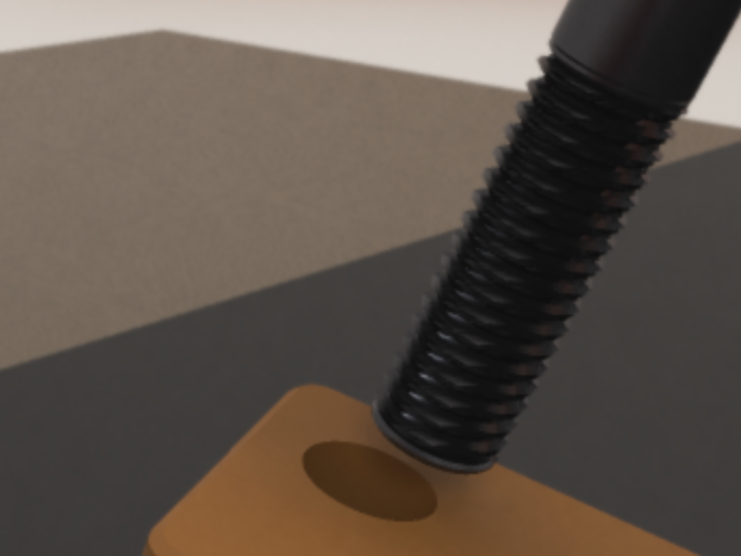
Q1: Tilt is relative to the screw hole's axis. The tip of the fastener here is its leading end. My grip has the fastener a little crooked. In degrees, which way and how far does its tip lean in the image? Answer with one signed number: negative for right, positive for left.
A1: 4°
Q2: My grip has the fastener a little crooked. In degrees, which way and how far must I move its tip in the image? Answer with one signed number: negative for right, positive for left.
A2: -4°
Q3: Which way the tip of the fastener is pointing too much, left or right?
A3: It points too much to the left.
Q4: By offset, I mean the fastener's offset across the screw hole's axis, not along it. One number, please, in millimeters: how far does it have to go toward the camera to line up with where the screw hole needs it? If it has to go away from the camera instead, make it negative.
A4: +7.3 mm
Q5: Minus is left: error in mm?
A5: 5.7 mm
